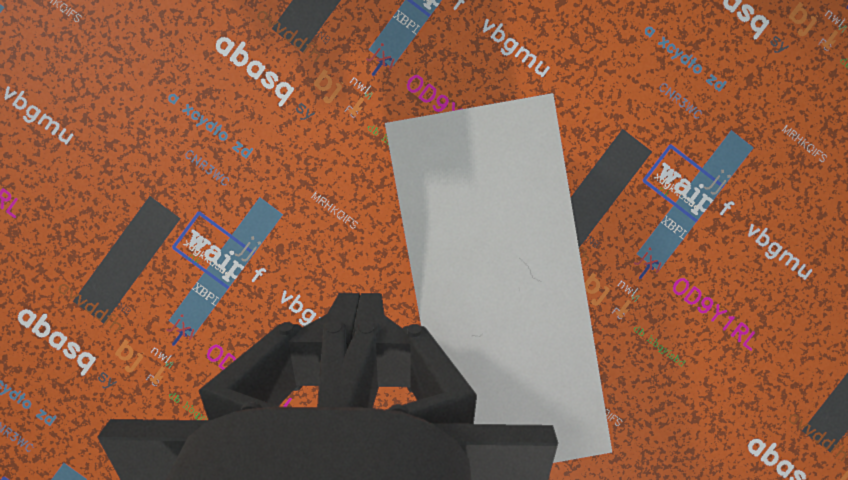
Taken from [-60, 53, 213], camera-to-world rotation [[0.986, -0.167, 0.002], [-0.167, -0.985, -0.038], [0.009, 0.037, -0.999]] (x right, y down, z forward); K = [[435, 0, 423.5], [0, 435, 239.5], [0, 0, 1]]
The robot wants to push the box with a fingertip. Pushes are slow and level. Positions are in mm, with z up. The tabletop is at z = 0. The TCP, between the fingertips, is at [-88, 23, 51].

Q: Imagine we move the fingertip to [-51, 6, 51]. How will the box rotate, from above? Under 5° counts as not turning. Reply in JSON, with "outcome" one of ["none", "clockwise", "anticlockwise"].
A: {"outcome": "anticlockwise"}

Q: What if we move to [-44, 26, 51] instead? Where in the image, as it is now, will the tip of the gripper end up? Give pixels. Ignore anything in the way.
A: [477, 287]

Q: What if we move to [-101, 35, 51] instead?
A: [321, 288]

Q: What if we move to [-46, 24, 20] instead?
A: [463, 281]
